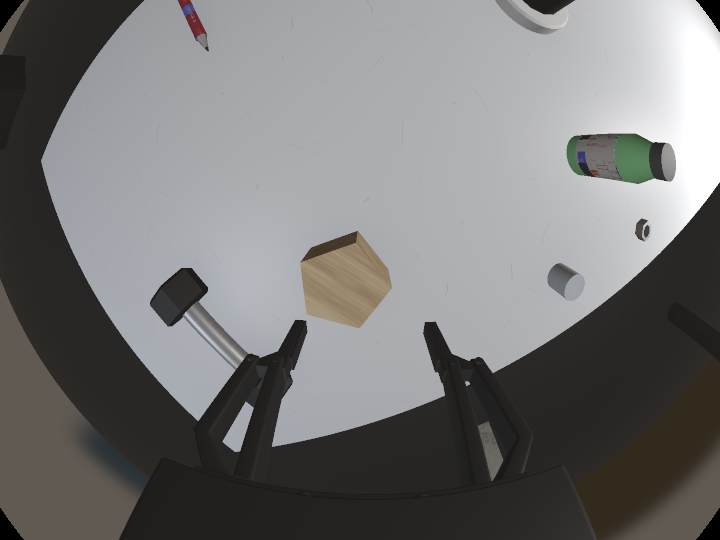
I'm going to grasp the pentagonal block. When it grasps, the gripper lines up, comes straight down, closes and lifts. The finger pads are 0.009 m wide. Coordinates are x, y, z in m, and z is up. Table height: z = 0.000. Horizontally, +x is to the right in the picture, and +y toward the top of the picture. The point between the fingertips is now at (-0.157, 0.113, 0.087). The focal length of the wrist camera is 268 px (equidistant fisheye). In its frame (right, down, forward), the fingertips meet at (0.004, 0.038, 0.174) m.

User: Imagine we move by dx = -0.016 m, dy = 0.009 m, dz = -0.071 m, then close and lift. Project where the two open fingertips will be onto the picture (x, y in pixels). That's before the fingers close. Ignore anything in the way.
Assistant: (304, 273) and (392, 275)

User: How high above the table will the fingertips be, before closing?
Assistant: 0.016 m

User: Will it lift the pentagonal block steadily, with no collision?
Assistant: Yes

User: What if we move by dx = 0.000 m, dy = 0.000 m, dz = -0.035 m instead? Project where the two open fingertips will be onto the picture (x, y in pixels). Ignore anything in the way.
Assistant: (315, 301) and (415, 303)

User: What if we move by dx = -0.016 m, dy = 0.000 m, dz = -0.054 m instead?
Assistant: (301, 291) and (393, 292)
